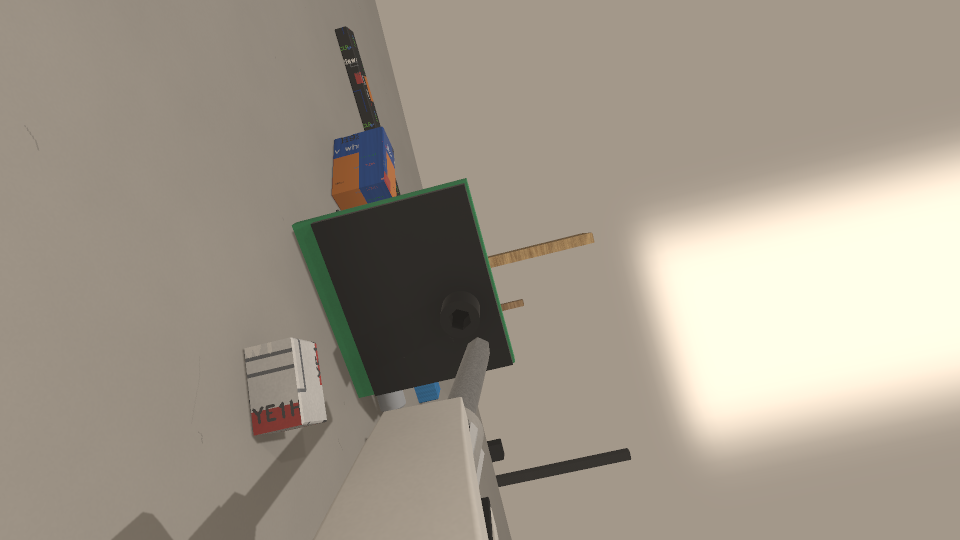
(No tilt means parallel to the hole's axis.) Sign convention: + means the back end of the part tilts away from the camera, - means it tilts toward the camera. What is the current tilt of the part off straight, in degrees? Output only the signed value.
-8

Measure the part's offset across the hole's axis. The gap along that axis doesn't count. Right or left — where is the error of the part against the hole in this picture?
Right

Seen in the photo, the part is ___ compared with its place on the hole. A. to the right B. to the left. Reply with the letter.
A

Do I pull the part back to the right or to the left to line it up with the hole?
left

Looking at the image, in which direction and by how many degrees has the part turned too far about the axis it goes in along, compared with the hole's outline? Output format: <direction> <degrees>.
clockwise 8

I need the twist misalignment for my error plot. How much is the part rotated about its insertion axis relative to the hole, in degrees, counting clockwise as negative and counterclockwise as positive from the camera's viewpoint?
-8°

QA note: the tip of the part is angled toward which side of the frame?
Right
